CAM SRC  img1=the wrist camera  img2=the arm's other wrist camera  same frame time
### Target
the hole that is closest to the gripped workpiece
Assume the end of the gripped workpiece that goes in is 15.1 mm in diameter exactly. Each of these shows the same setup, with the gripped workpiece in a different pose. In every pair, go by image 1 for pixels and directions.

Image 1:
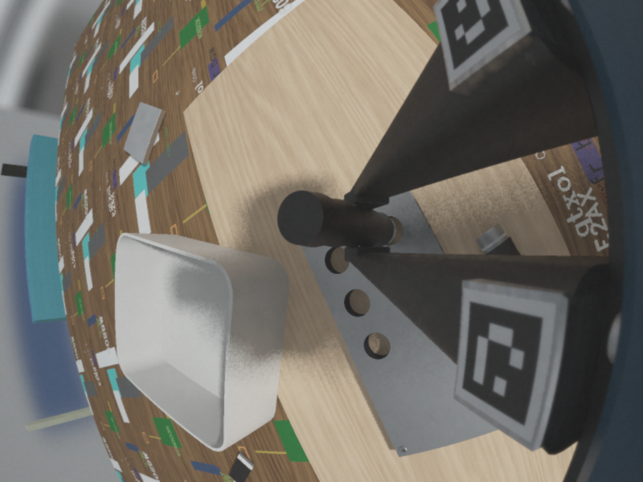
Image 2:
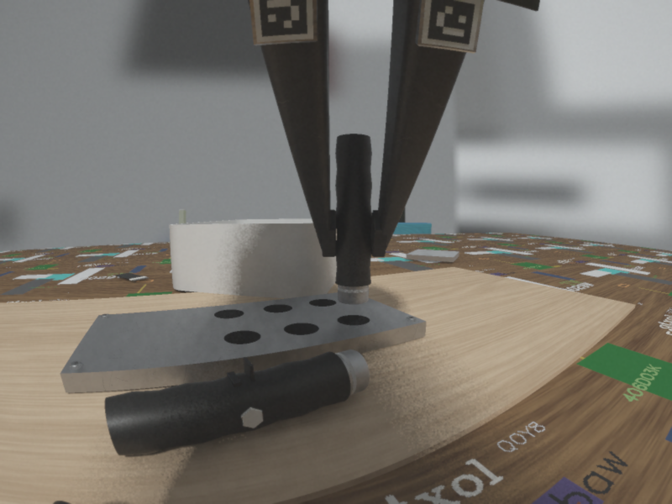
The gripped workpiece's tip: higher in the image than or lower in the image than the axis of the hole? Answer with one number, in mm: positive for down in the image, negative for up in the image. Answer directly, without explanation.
0
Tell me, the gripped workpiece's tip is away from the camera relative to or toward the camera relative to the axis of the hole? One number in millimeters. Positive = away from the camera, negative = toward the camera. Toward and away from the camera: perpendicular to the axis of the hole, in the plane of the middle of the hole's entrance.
0
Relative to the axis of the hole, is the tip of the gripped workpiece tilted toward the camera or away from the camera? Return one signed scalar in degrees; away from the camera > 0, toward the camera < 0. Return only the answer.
0
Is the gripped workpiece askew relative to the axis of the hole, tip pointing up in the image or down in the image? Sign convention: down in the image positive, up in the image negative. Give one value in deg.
0
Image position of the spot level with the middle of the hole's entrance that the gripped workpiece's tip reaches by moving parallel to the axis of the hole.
[388, 231]
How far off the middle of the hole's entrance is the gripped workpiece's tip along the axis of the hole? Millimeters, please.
10 mm

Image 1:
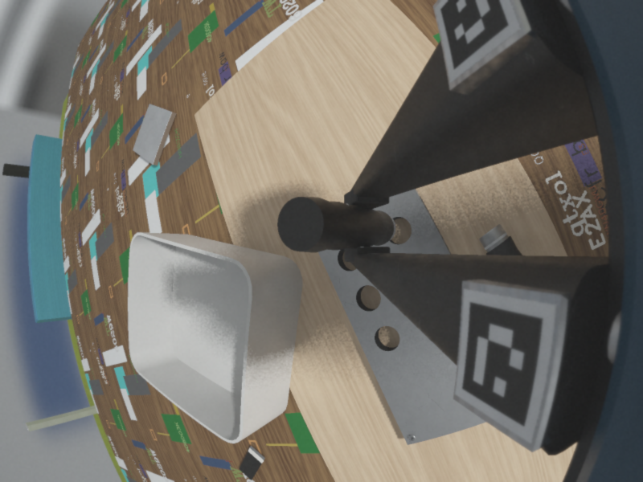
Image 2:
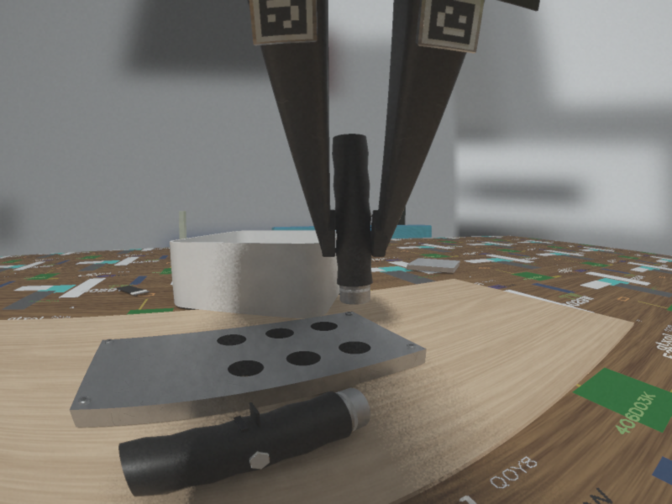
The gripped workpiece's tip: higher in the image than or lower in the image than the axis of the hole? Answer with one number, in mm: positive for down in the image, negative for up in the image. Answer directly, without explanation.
0
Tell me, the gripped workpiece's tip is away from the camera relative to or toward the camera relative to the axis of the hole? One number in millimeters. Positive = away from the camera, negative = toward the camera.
2
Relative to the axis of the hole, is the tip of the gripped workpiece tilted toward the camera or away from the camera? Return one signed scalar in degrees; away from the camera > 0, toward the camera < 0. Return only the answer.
0
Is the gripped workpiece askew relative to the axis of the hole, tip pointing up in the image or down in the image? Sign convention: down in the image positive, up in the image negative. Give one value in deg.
-2
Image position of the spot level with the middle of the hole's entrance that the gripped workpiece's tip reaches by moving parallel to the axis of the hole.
[394, 230]
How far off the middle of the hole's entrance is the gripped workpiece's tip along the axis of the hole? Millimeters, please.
24 mm

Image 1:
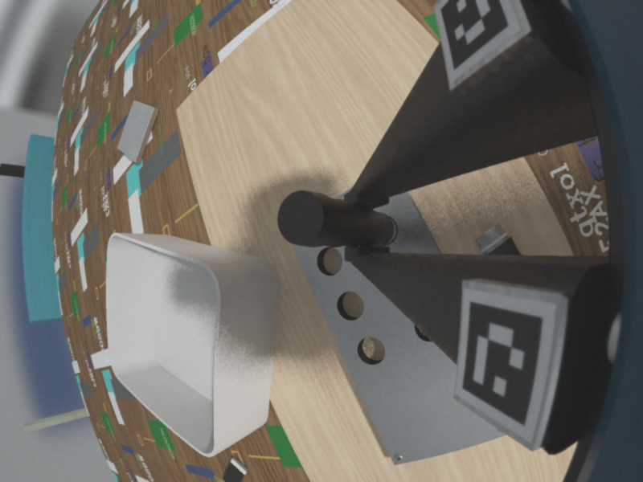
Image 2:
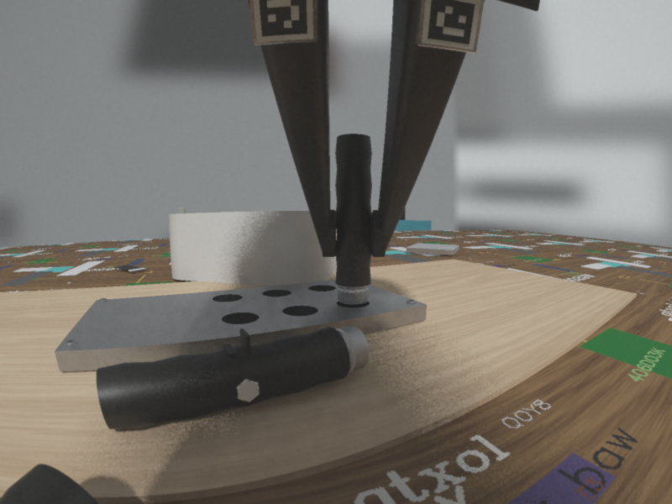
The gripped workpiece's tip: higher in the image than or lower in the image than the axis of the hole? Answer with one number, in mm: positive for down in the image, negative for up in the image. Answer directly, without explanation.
0
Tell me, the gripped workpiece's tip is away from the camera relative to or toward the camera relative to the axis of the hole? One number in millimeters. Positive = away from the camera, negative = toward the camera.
0
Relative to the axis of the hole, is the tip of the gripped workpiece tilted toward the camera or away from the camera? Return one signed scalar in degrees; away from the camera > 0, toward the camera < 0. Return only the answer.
0
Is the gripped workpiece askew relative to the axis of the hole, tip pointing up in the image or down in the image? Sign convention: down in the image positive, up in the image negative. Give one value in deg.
0
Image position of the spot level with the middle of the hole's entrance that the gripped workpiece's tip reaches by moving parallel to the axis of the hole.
[383, 230]
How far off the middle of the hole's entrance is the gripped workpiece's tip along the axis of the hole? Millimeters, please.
1 mm
